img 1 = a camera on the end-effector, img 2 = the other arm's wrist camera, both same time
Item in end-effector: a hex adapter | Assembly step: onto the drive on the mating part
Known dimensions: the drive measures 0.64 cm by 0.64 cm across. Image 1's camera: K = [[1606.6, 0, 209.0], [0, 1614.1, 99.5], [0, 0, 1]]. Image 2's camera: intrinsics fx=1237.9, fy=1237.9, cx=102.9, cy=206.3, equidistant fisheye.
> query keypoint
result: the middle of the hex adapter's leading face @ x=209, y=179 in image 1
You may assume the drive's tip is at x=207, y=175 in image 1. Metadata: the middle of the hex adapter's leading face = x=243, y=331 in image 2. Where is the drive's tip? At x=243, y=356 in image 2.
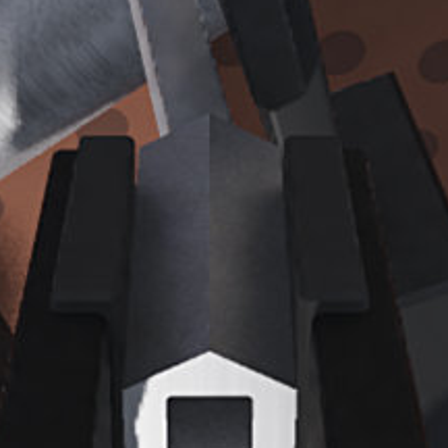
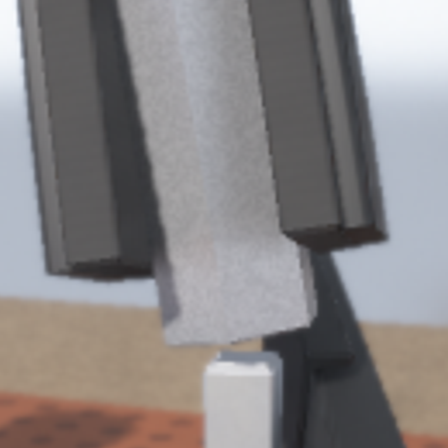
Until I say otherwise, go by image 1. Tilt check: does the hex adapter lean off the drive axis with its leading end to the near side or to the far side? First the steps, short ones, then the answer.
If it were straight, the hex adapter would be seen about 39° from end-on
It's seen about 35° from end-on
Its rear end leans 39 - 35 = 4° to the near side, so its leading end points to the far side
Final answer: Far side
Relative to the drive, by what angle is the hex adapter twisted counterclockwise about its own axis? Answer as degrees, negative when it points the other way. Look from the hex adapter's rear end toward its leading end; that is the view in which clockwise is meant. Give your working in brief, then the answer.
Across its leading end, its midline runs from x=139, y=179 to x=279, y=179
Matched to the drive, that would run from x=139, y=179 to x=279, y=179
So it's rolled about 0°
Final answer: 0
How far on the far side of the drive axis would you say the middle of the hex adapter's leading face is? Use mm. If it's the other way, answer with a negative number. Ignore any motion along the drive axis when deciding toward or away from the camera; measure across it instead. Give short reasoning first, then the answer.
Image 1: leading end at x=209, y=179, drive at x=207, y=175
Image 2: leading end at x=243, y=331, drive at x=243, y=356
Let g be the gap along the axis, d the offset away from image 1's camera, and s the offset to the right in image 1
s ≈ 0.1 mm
In image 1 it looks 0.3 mm out along the axis: 0.63 g + 0.77 d = 0.3
In image 2 it looks 2.4 mm out along the axis: 0.97 g - 0.24 d + 0.01 s = 2.4
Solving: g = 2.1 mm, d = -1.4 mm
Final answer: -1.4
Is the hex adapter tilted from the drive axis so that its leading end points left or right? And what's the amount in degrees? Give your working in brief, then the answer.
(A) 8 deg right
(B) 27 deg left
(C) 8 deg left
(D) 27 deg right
Leading end at x=209, y=179
30 mm back along its center line: x=209, y=401
If it were straight, that would be at x=270, y=413
The difference has a component of 55.8 px left
At about 12.71 px/mm, that's 55.8 / 12.71 = 4.4 mm
Its rear end leans asin(4.4 / 30) = 8° that way, so its leading end points right
Final answer: A
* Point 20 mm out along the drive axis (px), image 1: x=244, y=319
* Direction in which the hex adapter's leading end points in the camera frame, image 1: [0.00, -0.54, 0.84]
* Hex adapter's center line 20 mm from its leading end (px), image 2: x=208, y=114
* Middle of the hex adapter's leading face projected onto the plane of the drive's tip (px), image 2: x=243, y=353
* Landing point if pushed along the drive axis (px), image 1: x=205, y=165
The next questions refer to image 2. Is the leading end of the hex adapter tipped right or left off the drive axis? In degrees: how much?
Right, 9 deg
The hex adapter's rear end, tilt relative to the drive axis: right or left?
Left
